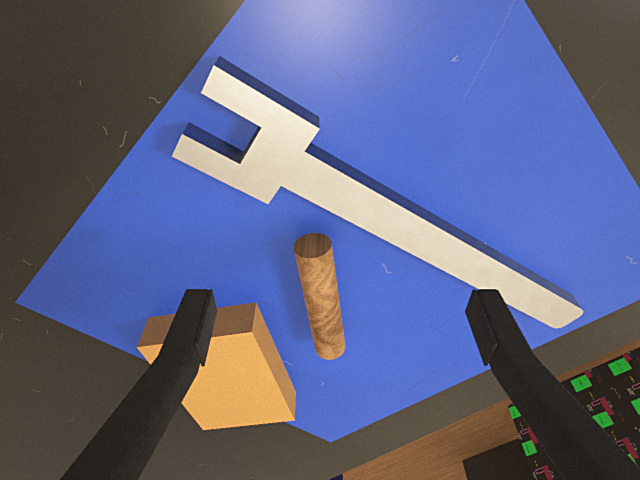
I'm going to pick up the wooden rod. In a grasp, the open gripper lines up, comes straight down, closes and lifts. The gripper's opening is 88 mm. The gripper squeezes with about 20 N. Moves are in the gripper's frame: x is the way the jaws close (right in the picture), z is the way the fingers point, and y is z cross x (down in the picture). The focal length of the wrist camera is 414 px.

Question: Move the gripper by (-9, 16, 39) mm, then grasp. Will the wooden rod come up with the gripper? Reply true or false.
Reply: false
